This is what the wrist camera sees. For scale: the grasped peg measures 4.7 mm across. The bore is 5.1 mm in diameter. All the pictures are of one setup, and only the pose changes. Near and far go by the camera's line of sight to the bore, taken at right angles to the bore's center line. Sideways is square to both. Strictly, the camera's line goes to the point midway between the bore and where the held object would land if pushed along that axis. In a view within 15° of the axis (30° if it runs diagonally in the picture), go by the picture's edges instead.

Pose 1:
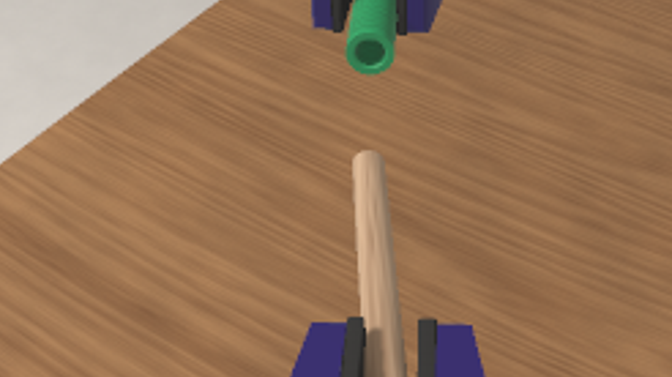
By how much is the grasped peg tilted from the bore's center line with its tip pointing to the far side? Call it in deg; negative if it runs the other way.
+2

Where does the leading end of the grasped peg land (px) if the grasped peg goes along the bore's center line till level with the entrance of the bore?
(378, 59)

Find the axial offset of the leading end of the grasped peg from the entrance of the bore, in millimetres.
29.7 mm

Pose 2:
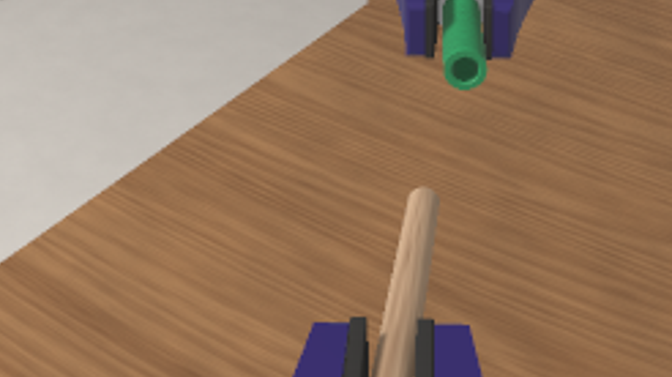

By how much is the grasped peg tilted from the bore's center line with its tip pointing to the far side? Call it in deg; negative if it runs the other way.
+5

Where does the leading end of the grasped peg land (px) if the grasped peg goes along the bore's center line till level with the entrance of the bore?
(426, 69)

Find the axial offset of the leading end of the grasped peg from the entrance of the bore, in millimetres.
47.0 mm

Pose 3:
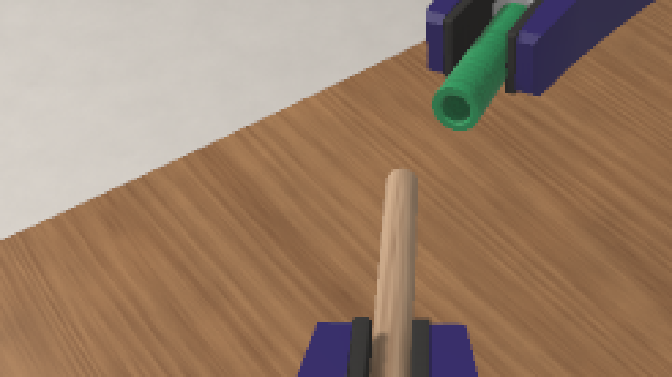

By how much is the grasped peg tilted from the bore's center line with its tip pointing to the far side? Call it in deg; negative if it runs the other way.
+18

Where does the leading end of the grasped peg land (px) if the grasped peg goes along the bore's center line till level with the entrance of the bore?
(455, 109)

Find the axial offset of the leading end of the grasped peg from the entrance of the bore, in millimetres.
20.7 mm
